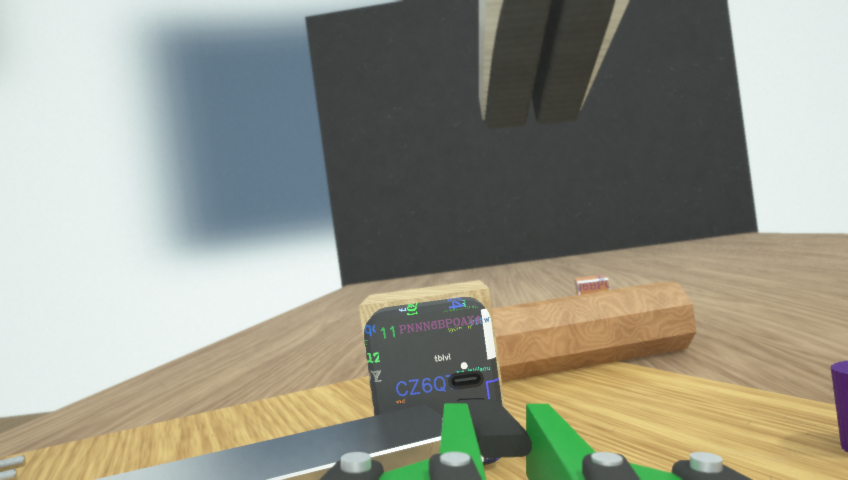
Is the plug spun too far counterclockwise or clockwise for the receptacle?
Clockwise
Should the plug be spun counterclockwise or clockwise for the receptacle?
Counterclockwise
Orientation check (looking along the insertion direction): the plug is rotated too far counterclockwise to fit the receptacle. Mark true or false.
False
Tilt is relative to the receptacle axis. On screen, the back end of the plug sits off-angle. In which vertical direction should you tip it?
Down
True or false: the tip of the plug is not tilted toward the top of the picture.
True
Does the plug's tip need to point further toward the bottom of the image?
No
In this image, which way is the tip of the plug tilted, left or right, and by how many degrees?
Left, 7 degrees
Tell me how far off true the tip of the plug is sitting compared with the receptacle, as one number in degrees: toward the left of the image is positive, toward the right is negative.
7°
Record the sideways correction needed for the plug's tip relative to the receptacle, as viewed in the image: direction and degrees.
Right, 7°
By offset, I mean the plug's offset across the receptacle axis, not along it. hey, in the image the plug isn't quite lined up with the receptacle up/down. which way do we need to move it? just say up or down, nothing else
up
